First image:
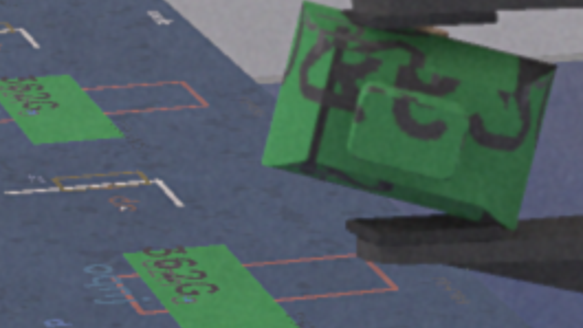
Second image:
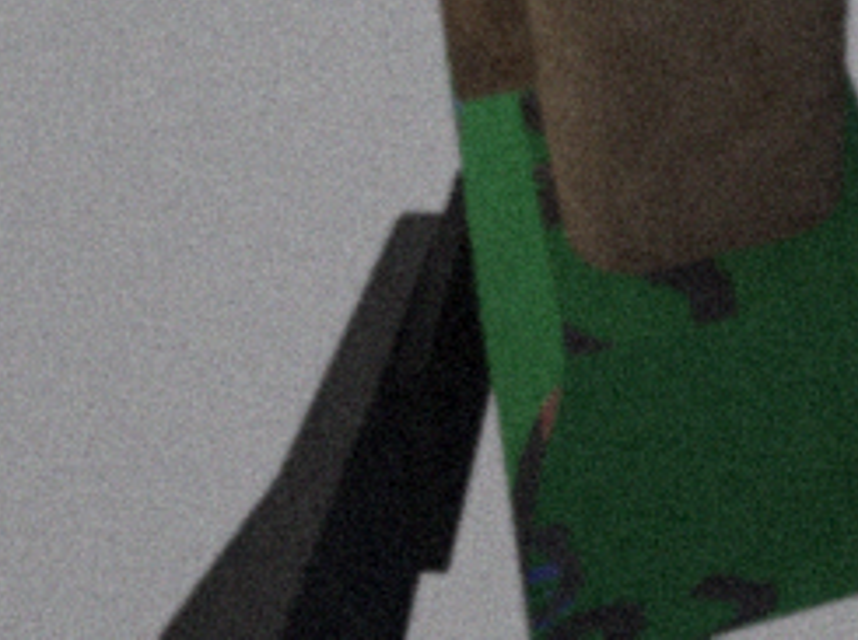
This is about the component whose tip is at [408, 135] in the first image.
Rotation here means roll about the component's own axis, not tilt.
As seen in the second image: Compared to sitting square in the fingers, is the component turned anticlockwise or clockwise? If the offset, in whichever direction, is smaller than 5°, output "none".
anticlockwise
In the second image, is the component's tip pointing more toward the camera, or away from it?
away
